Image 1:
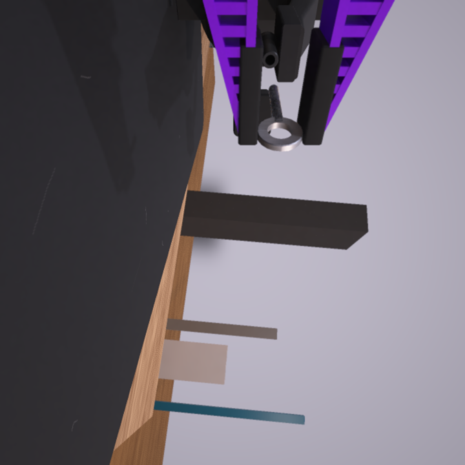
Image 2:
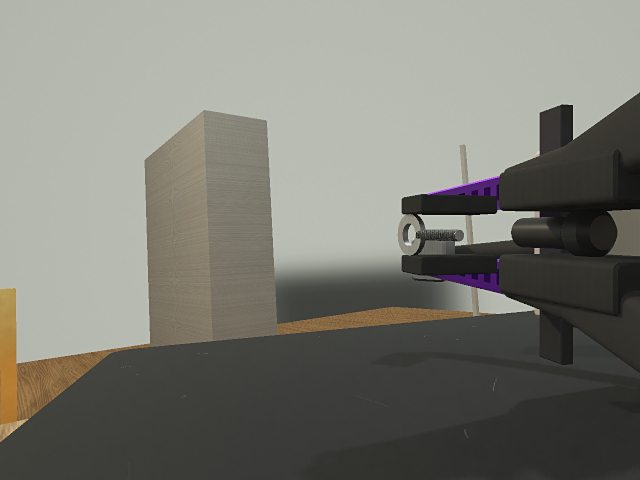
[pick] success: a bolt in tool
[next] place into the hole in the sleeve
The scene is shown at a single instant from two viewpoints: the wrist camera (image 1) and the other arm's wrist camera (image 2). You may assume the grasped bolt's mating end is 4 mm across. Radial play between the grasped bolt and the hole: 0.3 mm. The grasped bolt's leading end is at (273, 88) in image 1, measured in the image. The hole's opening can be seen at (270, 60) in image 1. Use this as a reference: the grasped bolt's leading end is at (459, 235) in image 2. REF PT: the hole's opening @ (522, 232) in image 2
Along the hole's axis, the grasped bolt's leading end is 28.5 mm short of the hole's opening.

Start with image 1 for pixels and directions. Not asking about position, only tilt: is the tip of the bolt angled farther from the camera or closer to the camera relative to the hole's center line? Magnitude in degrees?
7° closer
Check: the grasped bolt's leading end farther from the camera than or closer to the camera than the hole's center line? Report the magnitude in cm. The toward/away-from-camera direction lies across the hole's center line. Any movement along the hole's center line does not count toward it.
0.03 cm farther
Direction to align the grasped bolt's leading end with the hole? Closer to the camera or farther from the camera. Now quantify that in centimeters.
0.03 cm closer
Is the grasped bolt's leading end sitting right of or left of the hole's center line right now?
Left
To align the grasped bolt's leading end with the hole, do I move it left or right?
Right
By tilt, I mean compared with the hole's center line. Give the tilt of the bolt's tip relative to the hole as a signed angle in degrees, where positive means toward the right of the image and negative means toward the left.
+2°
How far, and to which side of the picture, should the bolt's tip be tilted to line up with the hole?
2° to the left
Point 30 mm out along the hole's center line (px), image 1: (276, 88)
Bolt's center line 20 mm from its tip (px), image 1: (277, 119)
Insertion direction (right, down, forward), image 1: [0.00, -0.75, 0.67]
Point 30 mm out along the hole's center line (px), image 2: (458, 232)
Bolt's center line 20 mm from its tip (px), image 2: (423, 234)
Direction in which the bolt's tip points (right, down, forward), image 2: [0.36, 0.00, -0.93]
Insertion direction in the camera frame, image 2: [0.24, 0.00, -0.97]
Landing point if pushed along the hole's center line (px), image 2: (520, 236)
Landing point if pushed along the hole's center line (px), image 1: (268, 61)
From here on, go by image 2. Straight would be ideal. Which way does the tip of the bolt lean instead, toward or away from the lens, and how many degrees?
Away from the lens, 7°
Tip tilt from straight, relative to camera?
7° away from the camera.
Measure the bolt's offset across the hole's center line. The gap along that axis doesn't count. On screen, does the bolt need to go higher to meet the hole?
Yes
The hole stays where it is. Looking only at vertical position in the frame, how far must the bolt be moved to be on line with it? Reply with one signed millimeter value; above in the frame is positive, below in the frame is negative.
+0.9 mm
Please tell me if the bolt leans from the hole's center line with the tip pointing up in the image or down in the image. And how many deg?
0°
